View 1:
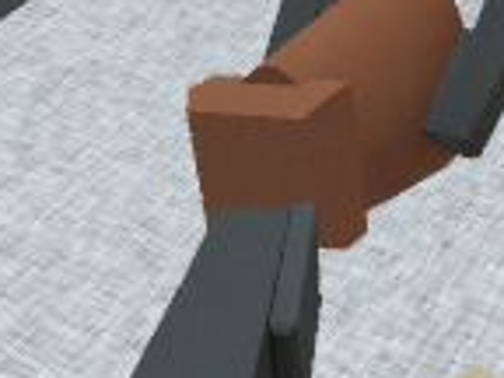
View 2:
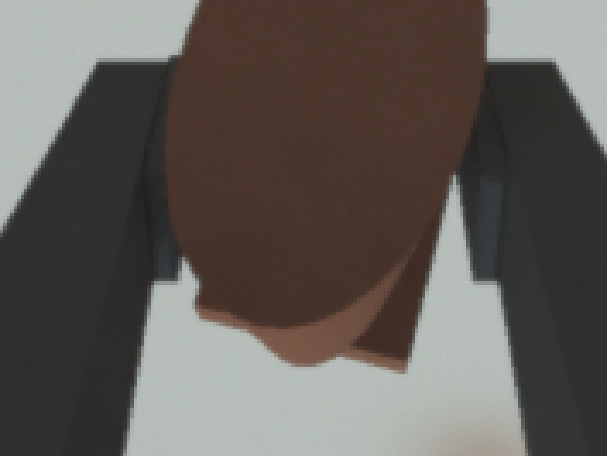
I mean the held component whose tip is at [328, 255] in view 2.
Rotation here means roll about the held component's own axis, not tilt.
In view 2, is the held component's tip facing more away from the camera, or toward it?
Away
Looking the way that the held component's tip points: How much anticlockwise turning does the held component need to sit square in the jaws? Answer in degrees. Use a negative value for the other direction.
15
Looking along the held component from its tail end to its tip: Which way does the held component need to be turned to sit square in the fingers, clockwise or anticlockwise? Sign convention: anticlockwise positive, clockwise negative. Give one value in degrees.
15
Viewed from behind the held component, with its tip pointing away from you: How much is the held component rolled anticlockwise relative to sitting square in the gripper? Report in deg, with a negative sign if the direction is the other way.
-15
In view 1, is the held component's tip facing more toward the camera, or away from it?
Toward
